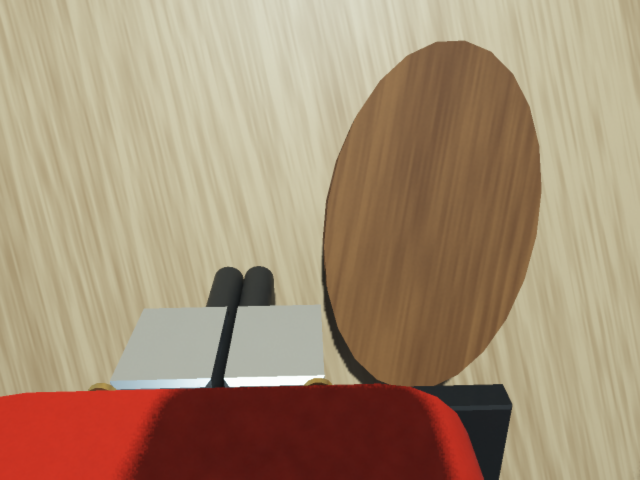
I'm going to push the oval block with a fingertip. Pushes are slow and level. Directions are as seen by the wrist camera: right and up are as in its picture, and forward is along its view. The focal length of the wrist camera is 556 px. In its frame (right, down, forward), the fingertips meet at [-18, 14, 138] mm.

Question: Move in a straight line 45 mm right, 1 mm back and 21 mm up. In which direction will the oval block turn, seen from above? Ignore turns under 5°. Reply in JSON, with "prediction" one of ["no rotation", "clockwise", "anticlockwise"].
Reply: {"prediction": "no rotation"}
